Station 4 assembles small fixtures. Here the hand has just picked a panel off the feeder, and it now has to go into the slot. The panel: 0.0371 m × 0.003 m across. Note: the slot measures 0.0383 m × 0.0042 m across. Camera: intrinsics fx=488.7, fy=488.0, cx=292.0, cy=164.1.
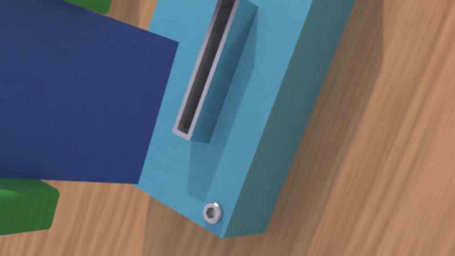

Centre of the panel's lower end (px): x=155, y=113
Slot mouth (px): x=205, y=66
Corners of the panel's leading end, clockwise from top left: x=172, y=39, x=179, y=42, x=138, y=184, x=132, y=180
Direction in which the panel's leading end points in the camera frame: [0.58, 0.07, 0.81]
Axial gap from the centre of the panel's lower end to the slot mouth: 13.1 mm
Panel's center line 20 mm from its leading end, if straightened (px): x=88, y=99
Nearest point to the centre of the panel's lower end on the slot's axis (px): x=172, y=53
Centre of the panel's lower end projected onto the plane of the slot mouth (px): x=189, y=120

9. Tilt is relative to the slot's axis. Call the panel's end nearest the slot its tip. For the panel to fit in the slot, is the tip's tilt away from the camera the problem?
No

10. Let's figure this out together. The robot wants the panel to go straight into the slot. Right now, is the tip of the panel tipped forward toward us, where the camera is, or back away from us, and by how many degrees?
Forward toward us, 8 degrees.

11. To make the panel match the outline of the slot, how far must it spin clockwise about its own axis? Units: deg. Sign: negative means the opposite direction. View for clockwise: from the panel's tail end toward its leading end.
2

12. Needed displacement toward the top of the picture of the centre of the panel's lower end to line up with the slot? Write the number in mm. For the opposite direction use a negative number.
15.4

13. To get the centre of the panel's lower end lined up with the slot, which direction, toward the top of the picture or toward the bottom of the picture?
Up
